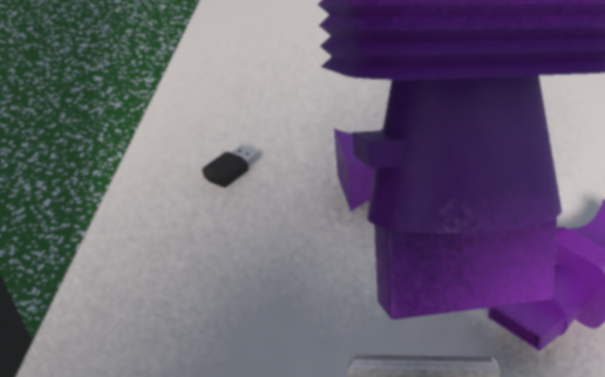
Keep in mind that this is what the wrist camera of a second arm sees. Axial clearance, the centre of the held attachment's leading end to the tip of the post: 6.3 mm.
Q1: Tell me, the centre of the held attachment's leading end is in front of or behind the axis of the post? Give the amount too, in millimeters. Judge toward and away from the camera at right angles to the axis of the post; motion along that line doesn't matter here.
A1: behind, 11.4 mm
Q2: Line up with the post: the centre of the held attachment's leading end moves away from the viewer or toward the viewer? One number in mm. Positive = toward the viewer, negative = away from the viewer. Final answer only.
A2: 11.4
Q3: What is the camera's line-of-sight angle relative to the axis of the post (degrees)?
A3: 69°
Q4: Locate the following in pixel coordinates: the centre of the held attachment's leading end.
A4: (465, 301)
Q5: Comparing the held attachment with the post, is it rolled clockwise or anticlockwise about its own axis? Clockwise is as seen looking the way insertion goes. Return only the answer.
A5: anticlockwise
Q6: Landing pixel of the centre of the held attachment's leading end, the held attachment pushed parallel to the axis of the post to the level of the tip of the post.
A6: (464, 335)
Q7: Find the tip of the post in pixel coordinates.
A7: (424, 358)
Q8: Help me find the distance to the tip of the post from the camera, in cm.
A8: 13.0 cm
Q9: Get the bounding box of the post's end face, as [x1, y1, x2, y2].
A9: [355, 354, 492, 361]
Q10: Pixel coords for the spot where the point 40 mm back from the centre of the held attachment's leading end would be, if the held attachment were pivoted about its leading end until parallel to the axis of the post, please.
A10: (478, 51)
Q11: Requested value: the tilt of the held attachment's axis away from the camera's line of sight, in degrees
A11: 70°
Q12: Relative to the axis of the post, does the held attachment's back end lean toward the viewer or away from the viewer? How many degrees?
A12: toward, 3°
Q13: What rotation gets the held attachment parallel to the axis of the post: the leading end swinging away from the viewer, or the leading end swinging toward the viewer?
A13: toward
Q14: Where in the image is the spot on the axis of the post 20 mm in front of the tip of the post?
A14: (428, 235)
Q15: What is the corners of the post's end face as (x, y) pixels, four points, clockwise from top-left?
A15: (355, 354), (491, 356), (492, 361), (355, 359)
